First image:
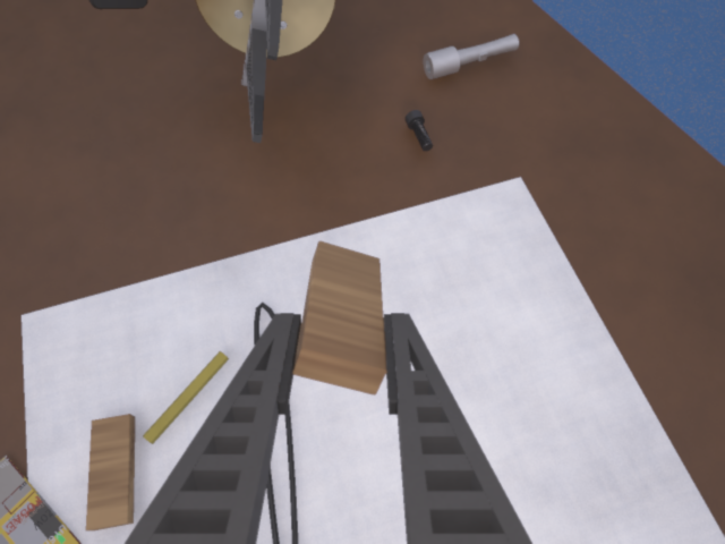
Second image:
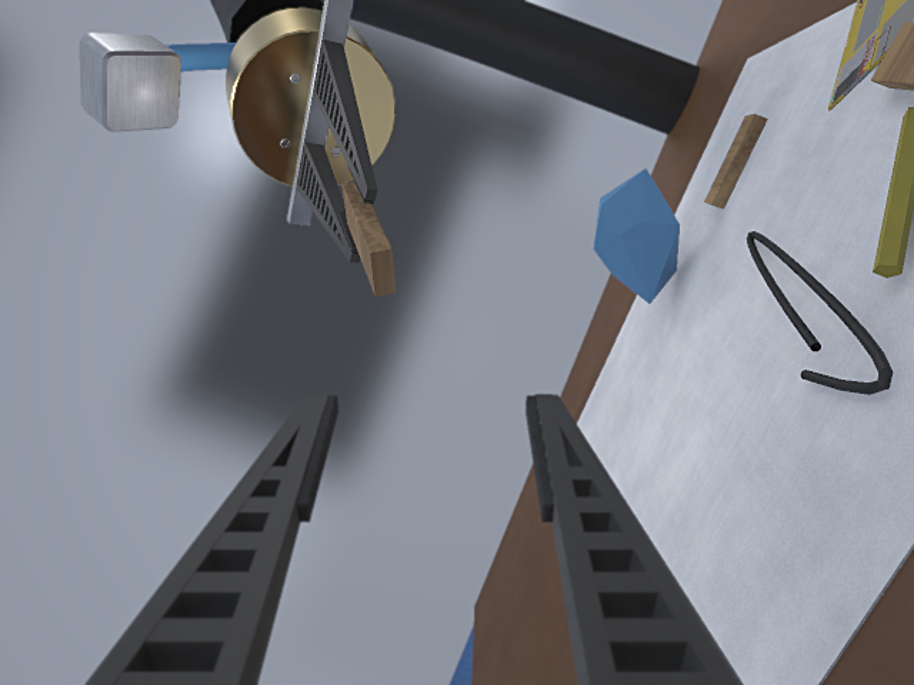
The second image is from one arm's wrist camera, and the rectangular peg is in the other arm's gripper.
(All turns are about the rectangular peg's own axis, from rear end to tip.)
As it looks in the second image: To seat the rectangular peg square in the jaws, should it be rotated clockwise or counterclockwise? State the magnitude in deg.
Clockwise, 19°
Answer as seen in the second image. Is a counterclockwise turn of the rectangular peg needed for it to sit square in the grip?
No
